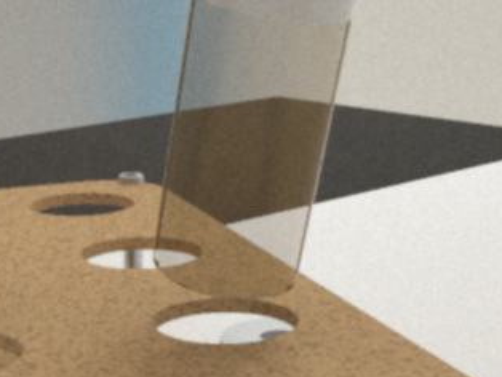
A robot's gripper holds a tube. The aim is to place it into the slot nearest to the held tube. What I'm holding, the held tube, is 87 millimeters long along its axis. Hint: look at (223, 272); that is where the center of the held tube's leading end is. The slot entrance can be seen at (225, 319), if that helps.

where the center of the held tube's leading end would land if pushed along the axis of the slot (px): (224, 322)
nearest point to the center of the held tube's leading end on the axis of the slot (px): (224, 269)
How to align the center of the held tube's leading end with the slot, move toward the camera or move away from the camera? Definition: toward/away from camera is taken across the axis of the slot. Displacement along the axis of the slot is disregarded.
away
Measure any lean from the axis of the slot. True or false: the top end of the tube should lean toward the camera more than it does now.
False
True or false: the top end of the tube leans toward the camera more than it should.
True
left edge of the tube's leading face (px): (159, 262)
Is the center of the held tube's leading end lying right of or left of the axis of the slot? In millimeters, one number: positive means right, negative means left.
-0.2
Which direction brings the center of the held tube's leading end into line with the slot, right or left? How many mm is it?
0.2 mm right
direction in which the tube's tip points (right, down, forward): [-0.14, 0.88, 0.46]
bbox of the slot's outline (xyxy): [152, 297, 298, 343]
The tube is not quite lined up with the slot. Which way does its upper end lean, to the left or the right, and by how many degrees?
To the right, 10°
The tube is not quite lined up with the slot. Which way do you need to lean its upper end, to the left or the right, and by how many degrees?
To the left, 10°
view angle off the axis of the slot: 72°
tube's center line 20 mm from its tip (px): (245, 154)
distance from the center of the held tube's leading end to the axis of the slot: 1.5 mm
